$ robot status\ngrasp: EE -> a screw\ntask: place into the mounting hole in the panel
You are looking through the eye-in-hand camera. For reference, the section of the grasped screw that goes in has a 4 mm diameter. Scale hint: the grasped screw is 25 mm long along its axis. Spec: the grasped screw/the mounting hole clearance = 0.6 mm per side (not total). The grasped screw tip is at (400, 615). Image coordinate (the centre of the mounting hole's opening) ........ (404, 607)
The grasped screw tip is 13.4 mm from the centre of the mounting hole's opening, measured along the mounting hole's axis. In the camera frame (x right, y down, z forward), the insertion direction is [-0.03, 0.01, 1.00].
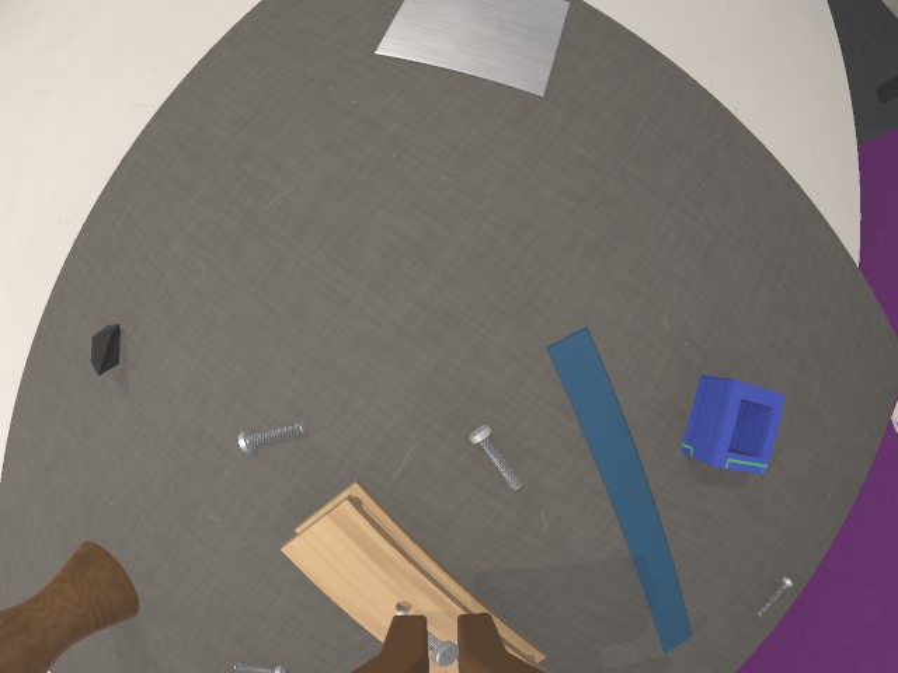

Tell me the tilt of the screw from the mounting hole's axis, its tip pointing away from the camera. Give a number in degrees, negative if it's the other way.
9

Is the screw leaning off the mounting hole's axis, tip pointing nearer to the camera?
no

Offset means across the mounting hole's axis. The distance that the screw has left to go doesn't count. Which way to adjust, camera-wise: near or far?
Far.

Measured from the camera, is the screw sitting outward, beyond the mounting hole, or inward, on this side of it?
Inward

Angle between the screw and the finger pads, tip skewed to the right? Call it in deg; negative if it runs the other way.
-34
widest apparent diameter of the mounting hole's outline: 15 px
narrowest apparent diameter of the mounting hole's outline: 11 px
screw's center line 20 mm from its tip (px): (437, 647)
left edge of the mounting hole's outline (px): (396, 607)
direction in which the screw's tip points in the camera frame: [-0.59, 0.07, 0.81]
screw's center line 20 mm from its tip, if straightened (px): (394, 658)
